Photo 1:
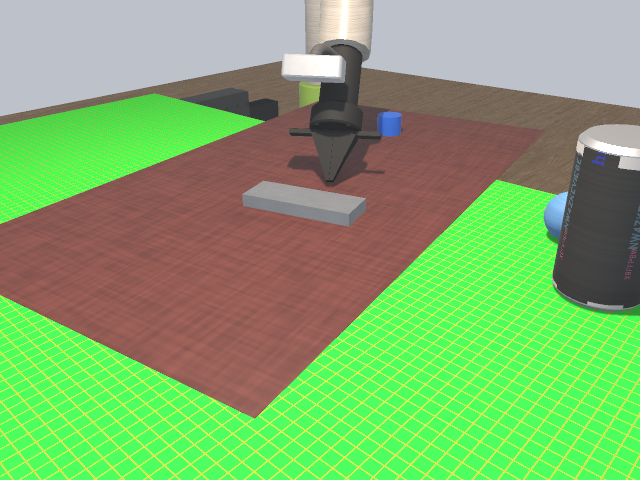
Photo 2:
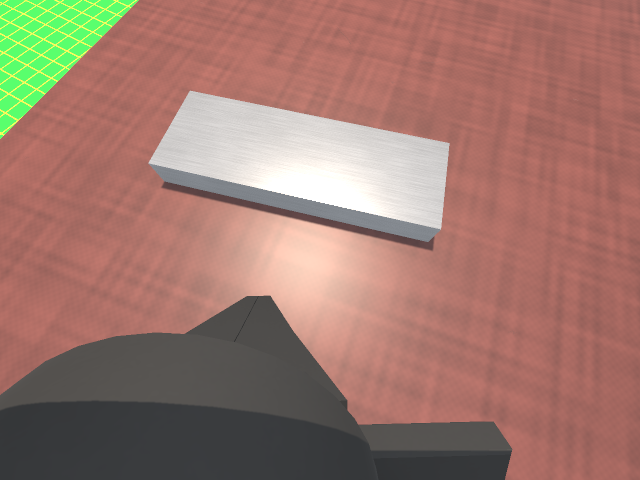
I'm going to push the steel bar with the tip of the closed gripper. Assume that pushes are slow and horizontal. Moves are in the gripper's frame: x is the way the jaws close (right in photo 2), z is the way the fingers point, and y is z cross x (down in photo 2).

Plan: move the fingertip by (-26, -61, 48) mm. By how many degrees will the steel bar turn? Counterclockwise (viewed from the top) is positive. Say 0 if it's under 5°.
-23
